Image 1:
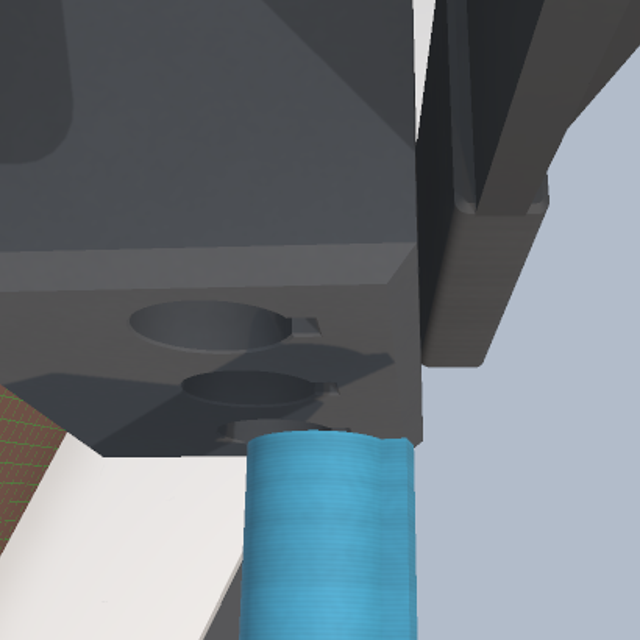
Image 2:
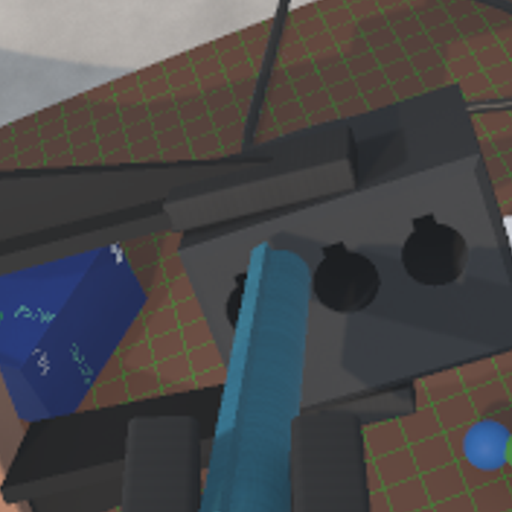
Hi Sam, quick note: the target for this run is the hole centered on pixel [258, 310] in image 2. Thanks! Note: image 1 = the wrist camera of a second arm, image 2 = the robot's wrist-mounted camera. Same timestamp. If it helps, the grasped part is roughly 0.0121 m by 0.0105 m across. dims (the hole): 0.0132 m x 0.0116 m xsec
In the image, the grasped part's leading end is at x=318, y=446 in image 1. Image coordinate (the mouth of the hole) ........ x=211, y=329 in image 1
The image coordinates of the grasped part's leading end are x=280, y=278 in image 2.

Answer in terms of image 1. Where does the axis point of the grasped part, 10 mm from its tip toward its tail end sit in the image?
x=316, y=588

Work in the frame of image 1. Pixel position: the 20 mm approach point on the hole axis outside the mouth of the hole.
x=194, y=628

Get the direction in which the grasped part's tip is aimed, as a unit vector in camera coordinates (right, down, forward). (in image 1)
[0.01, -0.92, 0.39]

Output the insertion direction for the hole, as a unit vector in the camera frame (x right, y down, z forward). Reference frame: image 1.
[0.01, -0.92, 0.39]

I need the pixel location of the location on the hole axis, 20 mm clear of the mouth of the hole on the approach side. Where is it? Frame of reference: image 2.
x=250, y=357

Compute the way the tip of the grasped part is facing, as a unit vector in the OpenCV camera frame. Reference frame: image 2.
[0.10, -0.44, 0.89]

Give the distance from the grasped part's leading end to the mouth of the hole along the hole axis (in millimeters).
6.9

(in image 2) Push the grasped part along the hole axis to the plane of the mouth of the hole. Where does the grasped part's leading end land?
x=282, y=263

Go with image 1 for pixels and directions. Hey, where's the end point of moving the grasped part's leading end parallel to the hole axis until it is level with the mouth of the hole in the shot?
x=320, y=356

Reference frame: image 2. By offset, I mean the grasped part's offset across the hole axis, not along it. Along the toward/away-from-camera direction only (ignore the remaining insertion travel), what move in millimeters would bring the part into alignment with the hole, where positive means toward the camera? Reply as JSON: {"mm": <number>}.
{"mm": -9.5}

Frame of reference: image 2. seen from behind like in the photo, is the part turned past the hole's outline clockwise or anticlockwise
anticlockwise

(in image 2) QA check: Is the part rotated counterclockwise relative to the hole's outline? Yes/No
Yes

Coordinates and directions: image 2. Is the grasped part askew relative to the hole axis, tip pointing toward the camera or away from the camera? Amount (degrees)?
0.0°

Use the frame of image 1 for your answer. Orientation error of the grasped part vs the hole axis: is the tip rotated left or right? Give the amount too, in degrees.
0.0°
